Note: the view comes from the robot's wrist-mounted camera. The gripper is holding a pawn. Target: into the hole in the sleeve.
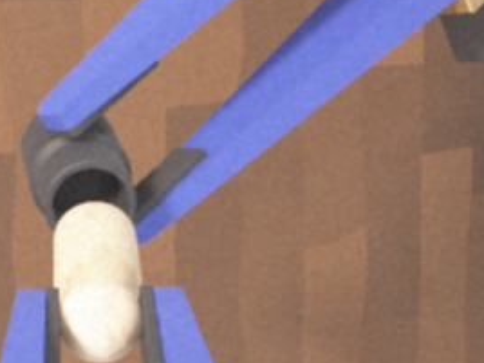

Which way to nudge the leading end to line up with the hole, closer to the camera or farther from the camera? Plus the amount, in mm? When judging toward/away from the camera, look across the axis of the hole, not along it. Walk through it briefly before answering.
Leading end at (95, 239), hole at (90, 205)
Gap along the axis ≈ 12.2 mm
Pushed straight in, it lands at (85, 214)
Its miss has a component of 7.4 px farther from the camera
Scale that way ≈ 4.51 px/mm
Offset = 7.4 / 4.51 = 1.6 mm
Answer: 1.6 mm closer
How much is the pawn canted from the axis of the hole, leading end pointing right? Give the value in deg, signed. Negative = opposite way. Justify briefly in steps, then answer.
Leading end at (95, 239)
30 mm back along its center line: (99, 311)
If it were straight, that would be at (121, 310)
The difference has a component of 20.9 px left
At about 5.86 px/mm, that's 20.9 / 5.86 = 3.6 mm
Its back end leans asin(3.6 / 30) = 7° that way, so its leading end points right
Answer: 7
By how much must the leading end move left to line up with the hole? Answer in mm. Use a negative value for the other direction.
-1.6
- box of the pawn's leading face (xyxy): [57, 204, 132, 272]
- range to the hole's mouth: 23.4 cm
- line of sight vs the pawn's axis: 24 degrees
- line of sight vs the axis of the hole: 24 degrees
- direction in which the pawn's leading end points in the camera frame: [-0.03, -0.44, 0.90]
